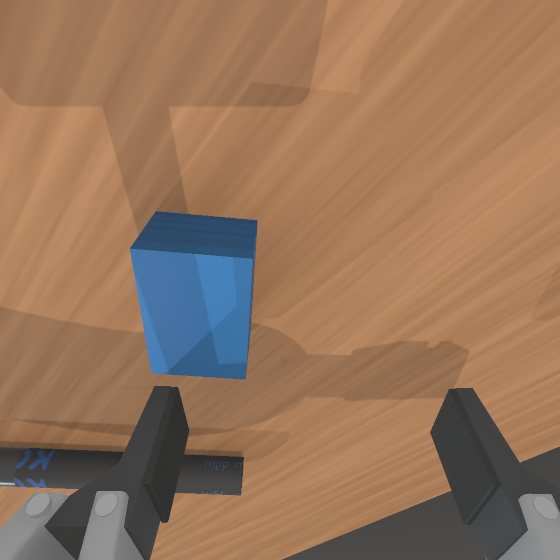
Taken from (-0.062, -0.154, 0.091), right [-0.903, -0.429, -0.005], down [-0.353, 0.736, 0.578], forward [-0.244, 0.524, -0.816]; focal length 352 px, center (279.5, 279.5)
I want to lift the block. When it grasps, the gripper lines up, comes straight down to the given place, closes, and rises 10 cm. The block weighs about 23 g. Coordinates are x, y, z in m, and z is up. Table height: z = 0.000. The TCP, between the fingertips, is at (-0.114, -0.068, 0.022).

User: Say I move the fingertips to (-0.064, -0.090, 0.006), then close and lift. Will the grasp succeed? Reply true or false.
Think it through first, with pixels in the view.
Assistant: Open fingertips: (52, 276) and (333, 277)
Their height above the table: 0.006 m
Way in: clear.
The fingers overlap it by 0.014 m from their tips.
Width at the pads: 0.028 m
Once gripped, the pads press on it head-on.
Weight: about 23 g
Center of mass: (202, 299), 0.005 m horizontally from the middle of where it's gripped
The pads can hold that.
Answer: true

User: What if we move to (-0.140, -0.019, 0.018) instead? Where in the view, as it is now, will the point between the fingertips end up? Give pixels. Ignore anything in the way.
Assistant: (310, 480)

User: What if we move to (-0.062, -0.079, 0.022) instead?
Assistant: (161, 336)

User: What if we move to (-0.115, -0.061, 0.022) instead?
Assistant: (304, 421)

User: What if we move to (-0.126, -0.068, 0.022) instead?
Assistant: (343, 419)
